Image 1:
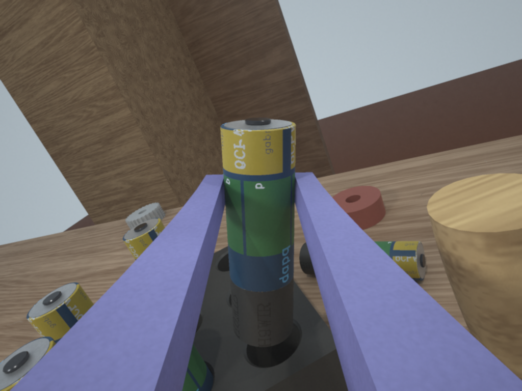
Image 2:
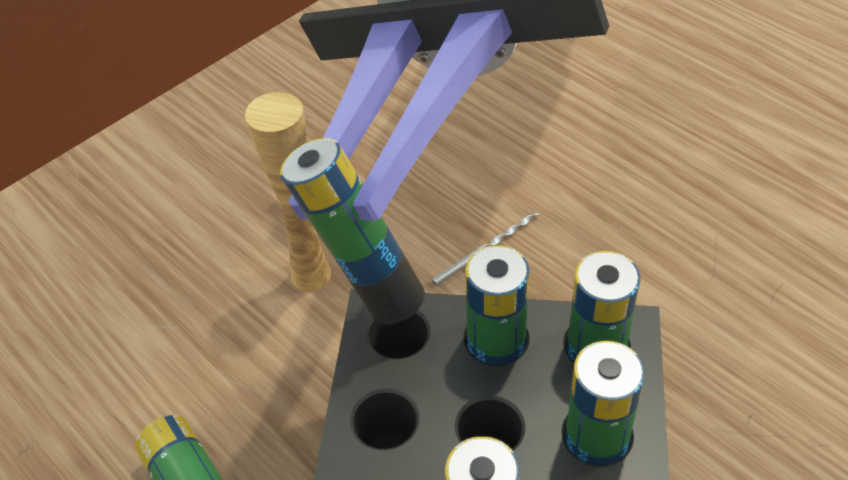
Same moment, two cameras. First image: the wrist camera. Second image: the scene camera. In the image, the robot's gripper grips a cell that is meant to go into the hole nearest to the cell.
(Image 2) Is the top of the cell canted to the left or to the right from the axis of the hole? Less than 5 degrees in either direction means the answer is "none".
left
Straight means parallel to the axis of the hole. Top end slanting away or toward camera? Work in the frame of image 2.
away
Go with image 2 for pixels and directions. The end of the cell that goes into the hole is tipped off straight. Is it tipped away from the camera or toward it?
toward
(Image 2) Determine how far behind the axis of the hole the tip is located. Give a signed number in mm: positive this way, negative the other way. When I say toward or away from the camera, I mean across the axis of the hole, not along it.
4
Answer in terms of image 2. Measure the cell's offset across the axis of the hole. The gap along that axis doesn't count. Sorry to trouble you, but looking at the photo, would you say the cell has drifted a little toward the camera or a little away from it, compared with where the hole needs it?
away
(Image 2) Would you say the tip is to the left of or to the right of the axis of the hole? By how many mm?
1 mm right
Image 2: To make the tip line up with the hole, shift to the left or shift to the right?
left
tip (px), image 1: [263, 324]
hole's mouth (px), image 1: [271, 339]
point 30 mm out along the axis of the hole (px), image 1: [241, 278]
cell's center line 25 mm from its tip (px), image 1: [261, 263]
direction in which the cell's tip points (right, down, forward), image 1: [0.02, 0.94, 0.35]
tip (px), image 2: [398, 302]
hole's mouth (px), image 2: [397, 331]
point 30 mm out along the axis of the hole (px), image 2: [391, 281]
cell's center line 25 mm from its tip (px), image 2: [369, 255]
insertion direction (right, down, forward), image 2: [0.05, 0.64, 0.77]
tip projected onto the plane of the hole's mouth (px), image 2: [400, 321]
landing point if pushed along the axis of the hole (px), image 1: [275, 348]
